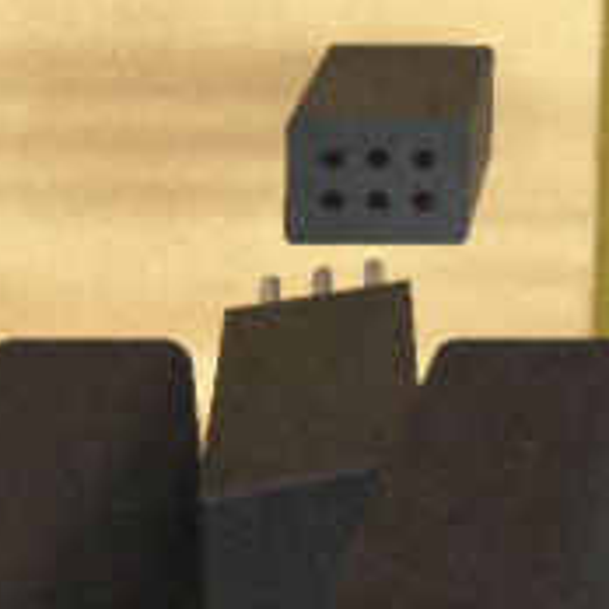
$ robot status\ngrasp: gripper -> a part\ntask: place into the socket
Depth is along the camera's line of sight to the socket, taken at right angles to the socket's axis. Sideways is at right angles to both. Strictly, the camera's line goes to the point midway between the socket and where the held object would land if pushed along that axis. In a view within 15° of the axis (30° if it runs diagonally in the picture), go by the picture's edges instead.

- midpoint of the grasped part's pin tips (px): (323, 299)
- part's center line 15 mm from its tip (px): (318, 449)
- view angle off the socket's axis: 29.5°
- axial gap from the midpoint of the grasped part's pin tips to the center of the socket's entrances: 8.4 mm
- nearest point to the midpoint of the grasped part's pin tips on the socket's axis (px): (344, 261)
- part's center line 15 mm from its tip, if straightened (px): (242, 492)
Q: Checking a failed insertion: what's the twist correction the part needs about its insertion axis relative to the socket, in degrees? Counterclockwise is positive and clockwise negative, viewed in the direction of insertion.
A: -3.6°
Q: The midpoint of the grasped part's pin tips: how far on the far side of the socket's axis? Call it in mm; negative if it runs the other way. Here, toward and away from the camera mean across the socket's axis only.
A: +2.3
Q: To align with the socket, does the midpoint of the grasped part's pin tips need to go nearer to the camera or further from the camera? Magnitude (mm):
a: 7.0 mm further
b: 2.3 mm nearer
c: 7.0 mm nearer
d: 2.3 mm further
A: b
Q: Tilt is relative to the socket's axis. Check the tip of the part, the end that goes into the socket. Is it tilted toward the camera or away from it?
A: Away from it
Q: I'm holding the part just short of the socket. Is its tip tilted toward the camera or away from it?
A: Away from the camera.
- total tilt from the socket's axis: 13.7°
